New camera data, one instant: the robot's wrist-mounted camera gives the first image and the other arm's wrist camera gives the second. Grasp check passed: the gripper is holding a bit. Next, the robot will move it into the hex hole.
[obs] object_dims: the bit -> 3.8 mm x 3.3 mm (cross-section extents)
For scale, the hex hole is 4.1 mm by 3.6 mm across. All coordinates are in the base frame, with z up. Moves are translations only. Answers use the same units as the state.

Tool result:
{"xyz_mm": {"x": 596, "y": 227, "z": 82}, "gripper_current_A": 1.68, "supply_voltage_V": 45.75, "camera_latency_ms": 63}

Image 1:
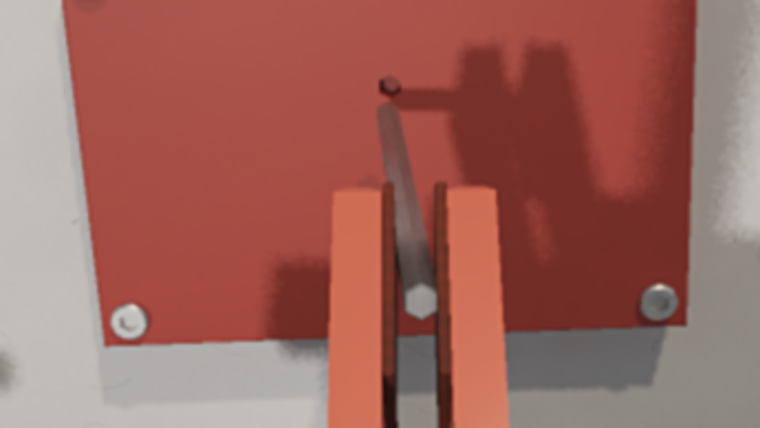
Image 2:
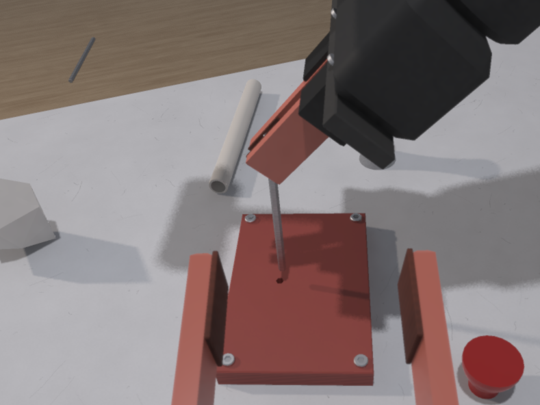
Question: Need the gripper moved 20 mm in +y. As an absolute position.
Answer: {"x": 596, "y": 247, "z": 82}
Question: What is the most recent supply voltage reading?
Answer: 45.75 V
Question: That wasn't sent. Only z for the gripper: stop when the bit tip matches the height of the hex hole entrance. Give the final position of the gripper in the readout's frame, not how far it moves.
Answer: {"x": 596, "y": 227, "z": 73}
